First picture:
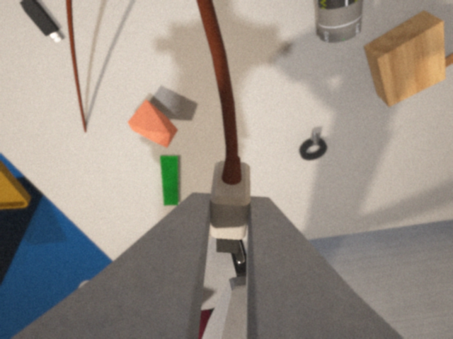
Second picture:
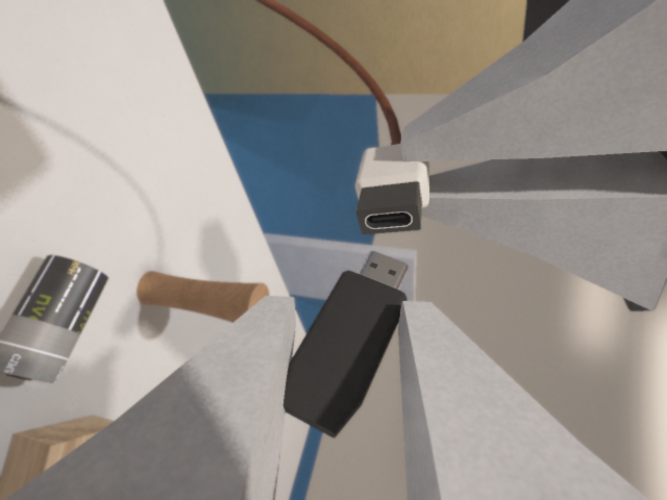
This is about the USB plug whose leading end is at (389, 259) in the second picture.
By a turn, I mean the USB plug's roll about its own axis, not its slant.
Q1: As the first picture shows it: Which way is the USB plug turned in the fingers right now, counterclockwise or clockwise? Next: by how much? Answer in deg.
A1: 1° clockwise
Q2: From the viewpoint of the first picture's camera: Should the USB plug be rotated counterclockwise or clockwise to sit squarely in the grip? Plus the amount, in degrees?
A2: 1° counterclockwise
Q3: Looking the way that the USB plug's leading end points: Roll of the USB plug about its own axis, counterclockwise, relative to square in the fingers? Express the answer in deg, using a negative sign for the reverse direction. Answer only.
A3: 1
